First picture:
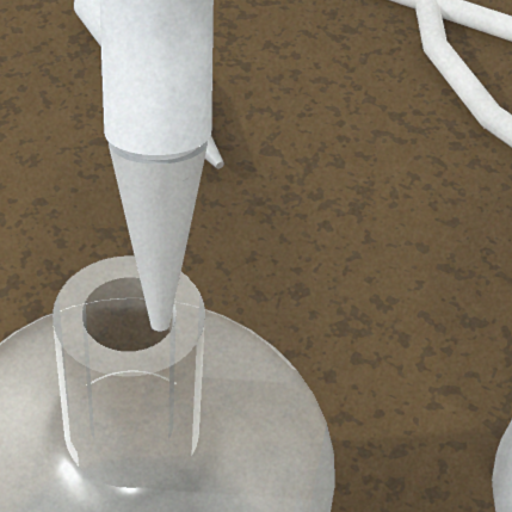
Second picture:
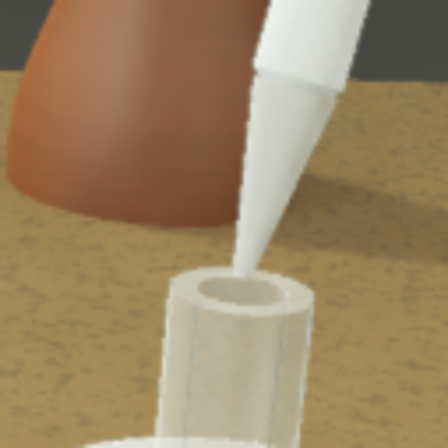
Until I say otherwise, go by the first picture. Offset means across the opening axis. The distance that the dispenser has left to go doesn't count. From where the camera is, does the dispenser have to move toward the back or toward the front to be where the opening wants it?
back

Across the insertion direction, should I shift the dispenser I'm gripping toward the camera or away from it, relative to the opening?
I should shift it away from the camera.

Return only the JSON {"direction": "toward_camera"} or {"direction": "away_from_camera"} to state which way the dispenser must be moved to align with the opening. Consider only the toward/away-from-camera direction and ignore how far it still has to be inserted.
{"direction": "away_from_camera"}

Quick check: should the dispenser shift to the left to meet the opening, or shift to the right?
It should shift to the left.

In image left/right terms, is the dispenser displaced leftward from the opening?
No

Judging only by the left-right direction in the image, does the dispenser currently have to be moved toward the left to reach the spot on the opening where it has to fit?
Yes

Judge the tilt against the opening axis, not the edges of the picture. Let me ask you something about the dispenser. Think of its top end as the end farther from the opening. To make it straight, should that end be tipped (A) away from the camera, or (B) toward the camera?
B
